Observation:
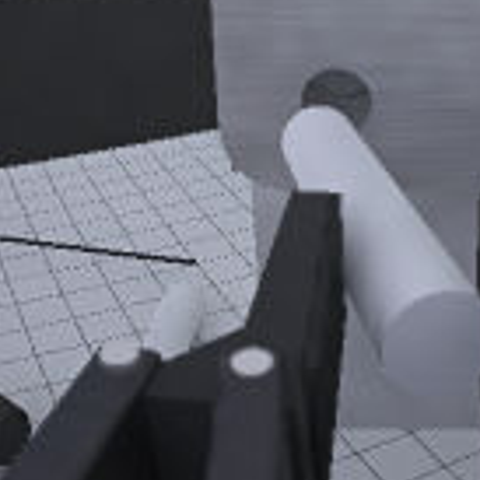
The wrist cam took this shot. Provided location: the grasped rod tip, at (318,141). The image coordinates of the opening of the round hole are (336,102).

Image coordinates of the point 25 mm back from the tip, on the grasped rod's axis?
(340,178)

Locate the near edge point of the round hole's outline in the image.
(344,69)

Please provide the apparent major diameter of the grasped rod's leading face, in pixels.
73 px

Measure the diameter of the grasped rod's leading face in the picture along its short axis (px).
68 px

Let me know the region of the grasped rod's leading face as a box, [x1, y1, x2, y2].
[282, 106, 353, 175]

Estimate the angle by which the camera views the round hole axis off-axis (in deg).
21.2°

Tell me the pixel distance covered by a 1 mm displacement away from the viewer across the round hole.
4.1

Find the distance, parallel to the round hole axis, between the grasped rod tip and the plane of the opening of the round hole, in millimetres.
12.5 mm

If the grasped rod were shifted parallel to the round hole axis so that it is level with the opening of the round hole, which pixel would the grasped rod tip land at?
(323,120)

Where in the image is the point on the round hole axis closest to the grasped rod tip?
(331,123)

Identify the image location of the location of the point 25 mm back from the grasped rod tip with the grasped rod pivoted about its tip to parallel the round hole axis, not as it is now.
(306,190)

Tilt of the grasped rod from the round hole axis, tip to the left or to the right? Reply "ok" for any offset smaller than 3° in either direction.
Left

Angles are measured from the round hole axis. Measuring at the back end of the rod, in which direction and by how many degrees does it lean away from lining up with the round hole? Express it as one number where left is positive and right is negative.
-13.6°

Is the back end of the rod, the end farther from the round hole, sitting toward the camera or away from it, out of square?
Toward the camera

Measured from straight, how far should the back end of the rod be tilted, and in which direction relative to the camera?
9.0°, away from the camera

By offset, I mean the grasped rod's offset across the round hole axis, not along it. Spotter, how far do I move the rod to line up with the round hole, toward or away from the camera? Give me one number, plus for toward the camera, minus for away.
+4.9 mm
